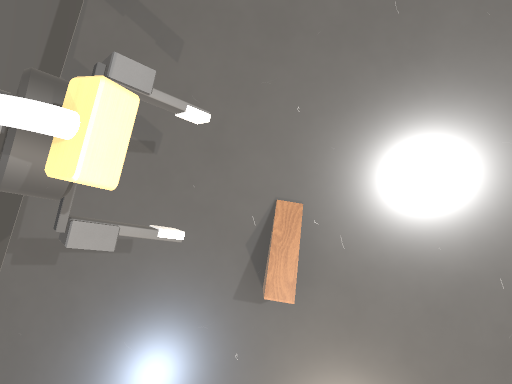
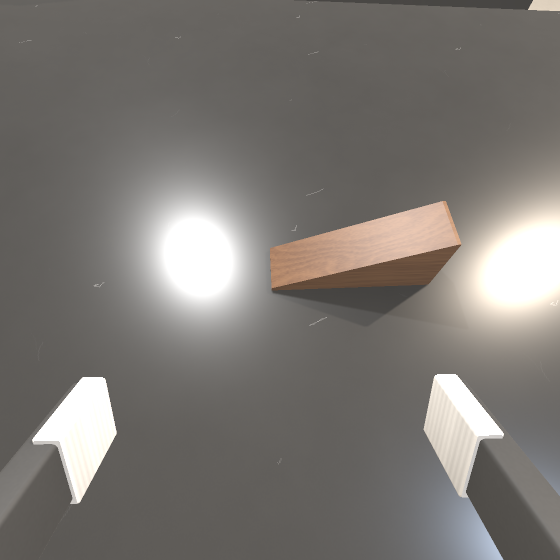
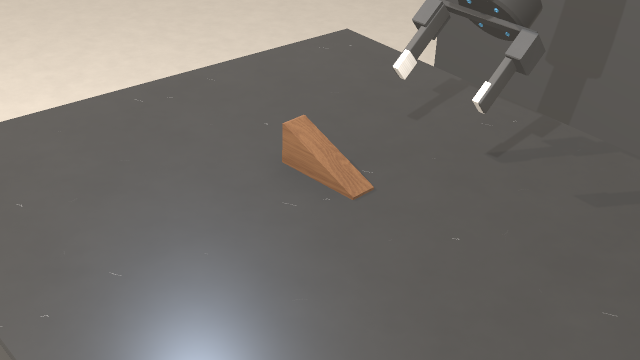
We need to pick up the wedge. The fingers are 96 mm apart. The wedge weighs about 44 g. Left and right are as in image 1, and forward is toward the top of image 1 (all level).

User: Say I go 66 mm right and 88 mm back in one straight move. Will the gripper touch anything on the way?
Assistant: No
